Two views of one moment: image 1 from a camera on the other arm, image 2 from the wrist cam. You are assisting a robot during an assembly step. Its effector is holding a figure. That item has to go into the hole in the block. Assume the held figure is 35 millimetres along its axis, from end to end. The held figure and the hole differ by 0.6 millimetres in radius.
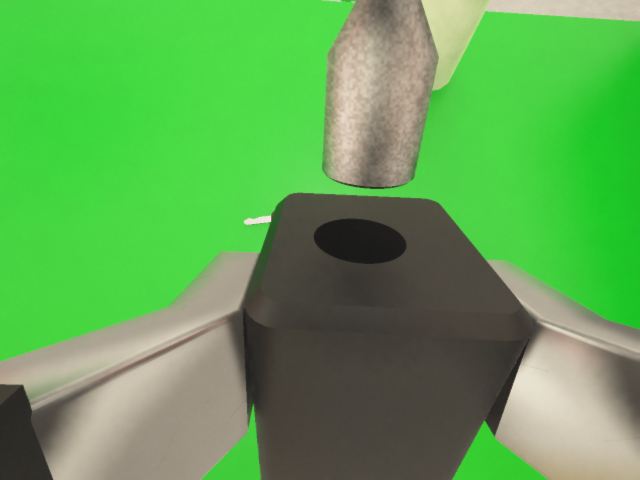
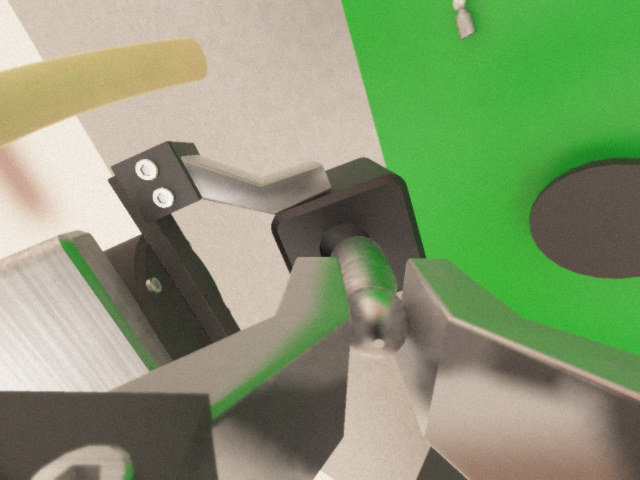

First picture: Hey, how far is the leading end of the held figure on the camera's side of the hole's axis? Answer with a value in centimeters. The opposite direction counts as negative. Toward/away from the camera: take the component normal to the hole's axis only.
-0.22
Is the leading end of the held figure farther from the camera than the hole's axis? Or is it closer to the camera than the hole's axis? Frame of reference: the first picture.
farther
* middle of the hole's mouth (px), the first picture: (359, 238)
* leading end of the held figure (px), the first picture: (367, 173)
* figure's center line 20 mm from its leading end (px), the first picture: (385, 21)
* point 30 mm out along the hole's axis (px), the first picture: (386, 26)
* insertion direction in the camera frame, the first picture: [-0.03, 0.86, 0.50]
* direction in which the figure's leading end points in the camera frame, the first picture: [-0.02, 0.85, 0.52]
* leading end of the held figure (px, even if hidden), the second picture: (356, 260)
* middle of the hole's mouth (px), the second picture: (345, 248)
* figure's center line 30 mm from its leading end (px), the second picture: (374, 325)
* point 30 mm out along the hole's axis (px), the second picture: (358, 298)
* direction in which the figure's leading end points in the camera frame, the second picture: [0.03, -0.35, 0.94]
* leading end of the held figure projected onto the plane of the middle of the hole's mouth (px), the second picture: (352, 246)
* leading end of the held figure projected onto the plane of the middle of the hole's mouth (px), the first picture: (359, 232)
